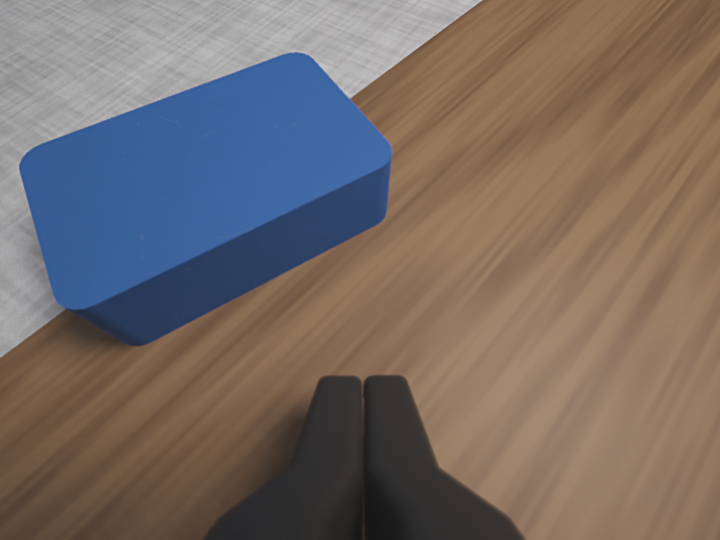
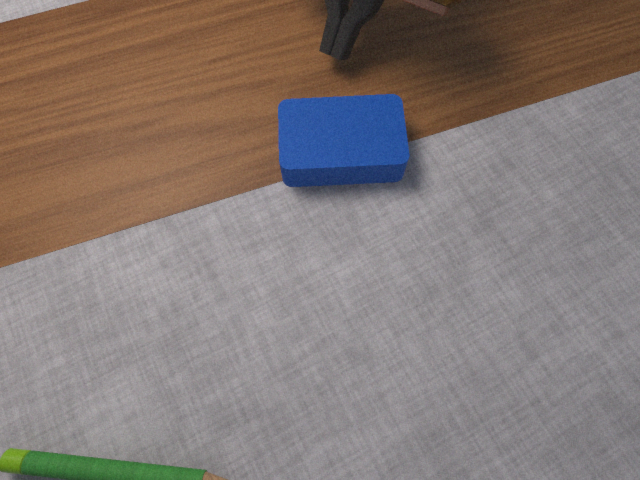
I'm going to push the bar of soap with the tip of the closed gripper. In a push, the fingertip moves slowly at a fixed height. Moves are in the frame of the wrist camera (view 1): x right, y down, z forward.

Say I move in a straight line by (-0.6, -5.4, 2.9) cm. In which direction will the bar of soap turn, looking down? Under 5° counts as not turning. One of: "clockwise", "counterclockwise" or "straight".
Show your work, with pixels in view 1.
The push goes from (362, 415) to (341, 184).
In view 1, it goes mostly up.
The center of mass is at (222, 187).
The push's line passes right of the center of mass.
Pushing up, right of the center of mass, turns it counterclockwise.
Answer: counterclockwise
